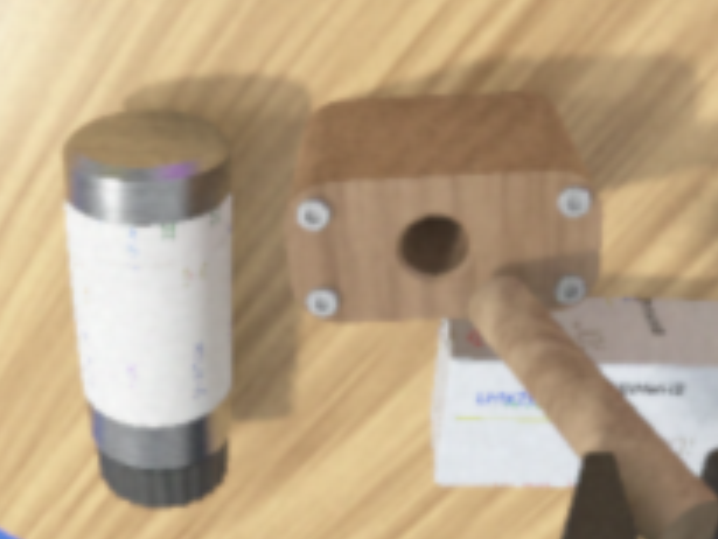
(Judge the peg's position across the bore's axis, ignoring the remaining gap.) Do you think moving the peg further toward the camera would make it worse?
No
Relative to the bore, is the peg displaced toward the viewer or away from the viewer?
Away from the viewer
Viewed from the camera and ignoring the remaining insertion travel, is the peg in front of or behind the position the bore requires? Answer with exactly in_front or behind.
behind
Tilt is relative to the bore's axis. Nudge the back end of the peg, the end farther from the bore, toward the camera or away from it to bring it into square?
Toward the camera
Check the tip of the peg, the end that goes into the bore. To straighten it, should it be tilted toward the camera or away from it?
Away from it
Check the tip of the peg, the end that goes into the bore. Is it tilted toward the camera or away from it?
Toward the camera
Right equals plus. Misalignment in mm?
9 mm
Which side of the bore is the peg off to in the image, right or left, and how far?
Right, 9 mm
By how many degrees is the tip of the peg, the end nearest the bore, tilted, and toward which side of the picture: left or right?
20° to the left
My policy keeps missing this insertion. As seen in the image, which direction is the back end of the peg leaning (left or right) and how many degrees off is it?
Right, 20 degrees
